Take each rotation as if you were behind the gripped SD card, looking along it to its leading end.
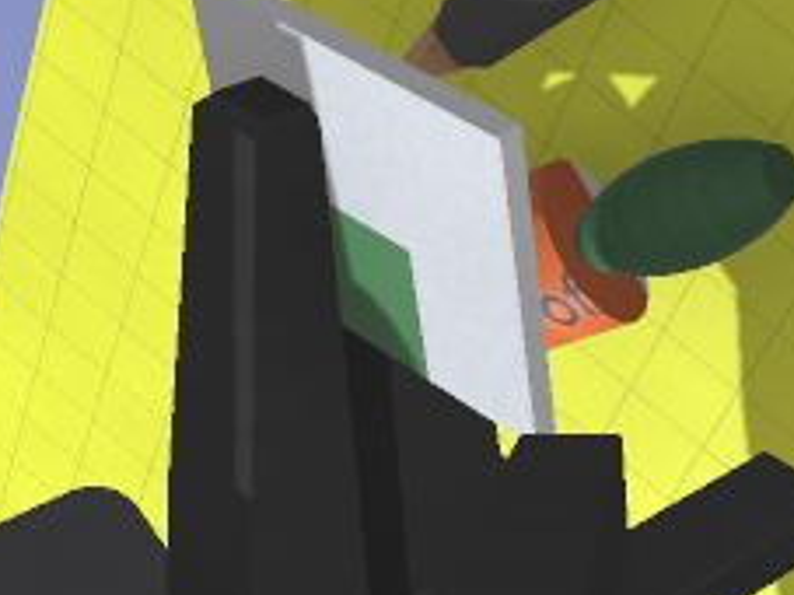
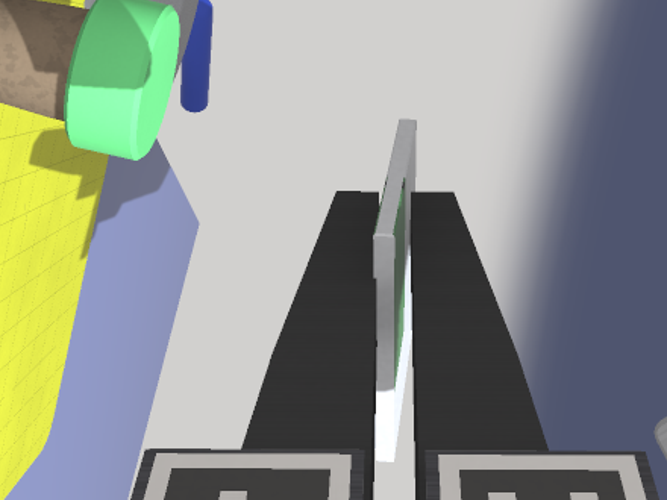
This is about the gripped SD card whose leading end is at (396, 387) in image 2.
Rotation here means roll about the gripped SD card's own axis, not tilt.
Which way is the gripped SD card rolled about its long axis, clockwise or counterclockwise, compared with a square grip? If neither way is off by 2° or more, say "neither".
Clockwise
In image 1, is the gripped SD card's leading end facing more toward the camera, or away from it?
Toward
